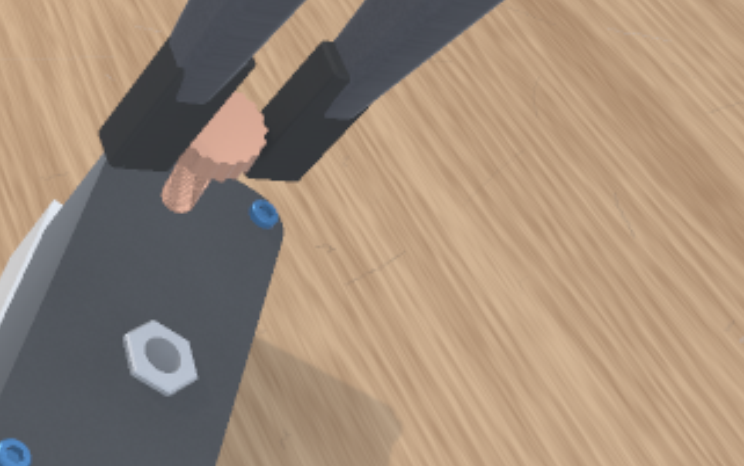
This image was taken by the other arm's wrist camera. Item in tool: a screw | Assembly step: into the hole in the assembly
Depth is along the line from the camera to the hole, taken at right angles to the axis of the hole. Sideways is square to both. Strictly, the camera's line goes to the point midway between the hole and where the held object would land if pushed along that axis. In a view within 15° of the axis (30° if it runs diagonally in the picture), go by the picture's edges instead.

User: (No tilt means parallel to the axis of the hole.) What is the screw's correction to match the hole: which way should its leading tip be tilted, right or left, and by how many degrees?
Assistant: Left, 5 degrees
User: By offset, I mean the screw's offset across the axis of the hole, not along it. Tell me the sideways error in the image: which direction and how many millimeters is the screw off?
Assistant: Left, 15.8 mm
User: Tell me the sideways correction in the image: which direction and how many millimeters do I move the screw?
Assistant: Right, 15.8 mm
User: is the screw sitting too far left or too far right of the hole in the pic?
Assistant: too far left
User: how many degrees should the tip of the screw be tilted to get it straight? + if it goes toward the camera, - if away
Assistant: +15°
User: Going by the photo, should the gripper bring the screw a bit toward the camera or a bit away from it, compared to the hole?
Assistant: A bit toward the camera, 11.4 mm.
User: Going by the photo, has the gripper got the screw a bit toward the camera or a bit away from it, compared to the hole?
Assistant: A bit away from the camera, 11.4 mm.
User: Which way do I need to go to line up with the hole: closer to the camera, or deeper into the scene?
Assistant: Closer to the camera.
